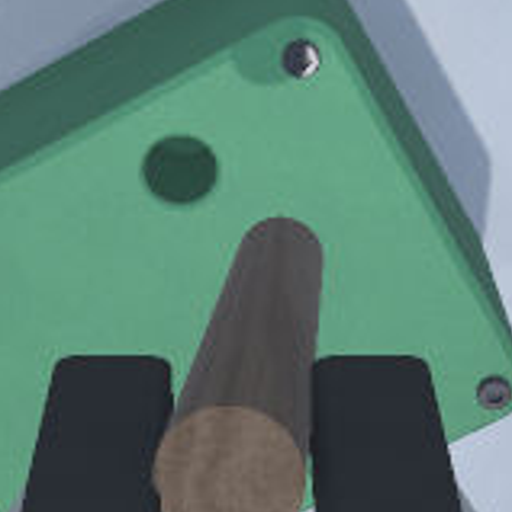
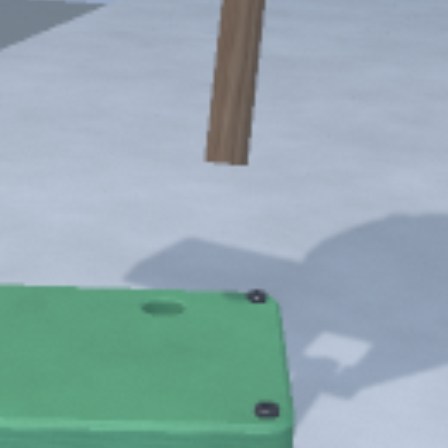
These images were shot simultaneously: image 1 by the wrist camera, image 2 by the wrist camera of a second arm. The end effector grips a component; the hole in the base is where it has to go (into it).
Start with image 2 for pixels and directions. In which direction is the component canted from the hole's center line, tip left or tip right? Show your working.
Tip at [226, 163]
30 mm back along its center line: [240, 28]
If it were straight, that would be at [232, 29]
The difference has a component of 8.8 px right
At about 4.59 px/mm, that's 8.8 / 4.59 = 1.9 mm
Its back end leans asin(1.9 / 30) = 4° that way, so its tip points left
Answer: left
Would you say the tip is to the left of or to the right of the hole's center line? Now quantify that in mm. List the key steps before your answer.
Tip at [226, 163], hole at [163, 306]
Gap along the axis ≈ 35.4 mm
Pushed straight in, it lands at [218, 313]
Its miss has a component of 54.9 px right
Scale that way ≈ 4.41 px/mm
Offset = 54.9 / 4.41 = 12.4 mm
Answer: 12.4 mm right
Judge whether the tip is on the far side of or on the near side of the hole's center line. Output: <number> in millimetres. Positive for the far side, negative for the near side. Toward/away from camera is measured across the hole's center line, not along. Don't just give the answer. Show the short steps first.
Image 2: tip at [226, 163], hole at [163, 306]
Image 1: tip at [280, 259], hole at [180, 171]
Let g be the gap along the axis, d the offset away from image 2's camera, and s the offset to the right in image 2
s ≈ 12.5 mm
In image 2 it looks 31.3 mm out along the axis: 0.92 g + 0.38 d - 0.01 s = 31.3
In image 1 it looks 8.6 mm out along the axis: 0.37 g - 0.75 d - 0.55 s = 8.6
Solving: g = 35.5 mm, d = -3.1 mm
Answer: -3.1
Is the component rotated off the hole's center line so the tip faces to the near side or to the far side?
near side
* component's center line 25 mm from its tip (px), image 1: [269, 306]
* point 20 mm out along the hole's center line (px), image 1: [174, 231]
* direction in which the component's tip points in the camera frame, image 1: [0.07, -0.17, 0.98]
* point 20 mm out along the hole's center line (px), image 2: [167, 223]
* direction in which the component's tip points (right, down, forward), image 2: [-0.11, 0.99, -0.03]
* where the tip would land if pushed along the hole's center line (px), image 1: [274, 148]
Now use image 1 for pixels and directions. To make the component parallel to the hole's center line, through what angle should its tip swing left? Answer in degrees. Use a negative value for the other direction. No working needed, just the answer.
+4
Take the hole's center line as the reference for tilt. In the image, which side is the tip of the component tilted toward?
Right
